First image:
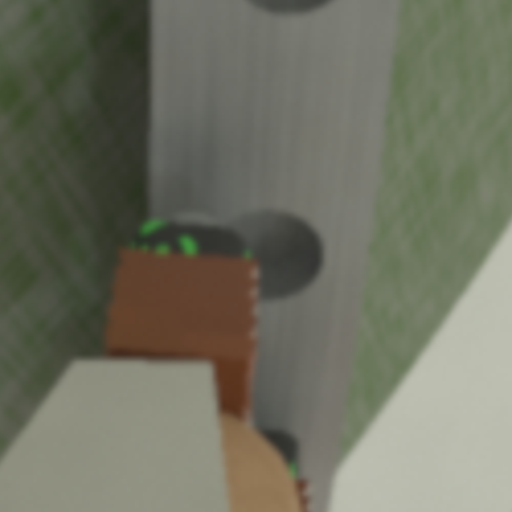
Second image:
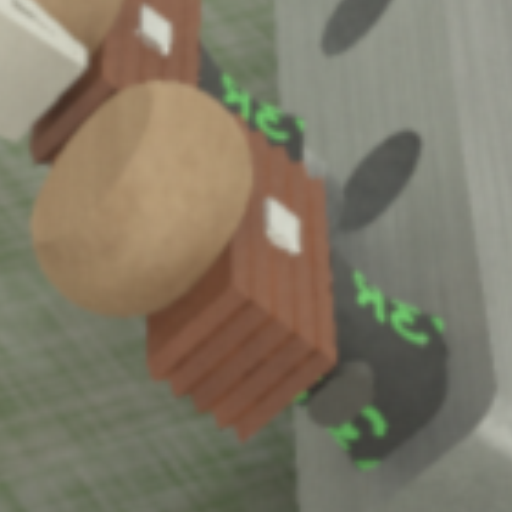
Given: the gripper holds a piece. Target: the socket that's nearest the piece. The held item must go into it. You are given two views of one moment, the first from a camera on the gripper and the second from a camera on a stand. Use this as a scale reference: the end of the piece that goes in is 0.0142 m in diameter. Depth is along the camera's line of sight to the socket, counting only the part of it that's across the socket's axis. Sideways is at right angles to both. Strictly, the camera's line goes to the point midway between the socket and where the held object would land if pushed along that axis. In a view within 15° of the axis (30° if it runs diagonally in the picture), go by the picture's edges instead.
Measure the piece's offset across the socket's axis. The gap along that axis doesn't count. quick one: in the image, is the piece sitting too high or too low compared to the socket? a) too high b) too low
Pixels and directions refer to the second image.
b
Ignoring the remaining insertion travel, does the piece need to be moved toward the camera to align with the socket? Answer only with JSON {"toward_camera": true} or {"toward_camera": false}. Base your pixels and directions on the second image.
{"toward_camera": true}
